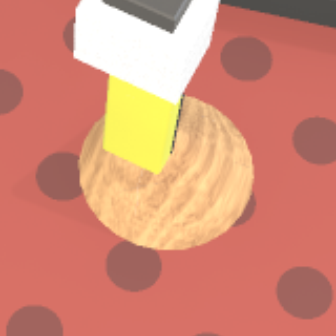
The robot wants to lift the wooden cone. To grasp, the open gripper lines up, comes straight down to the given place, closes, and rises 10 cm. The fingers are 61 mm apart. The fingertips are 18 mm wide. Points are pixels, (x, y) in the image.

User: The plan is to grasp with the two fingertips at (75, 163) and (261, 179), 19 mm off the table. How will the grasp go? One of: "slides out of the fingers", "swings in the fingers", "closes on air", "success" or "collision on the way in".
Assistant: slides out of the fingers
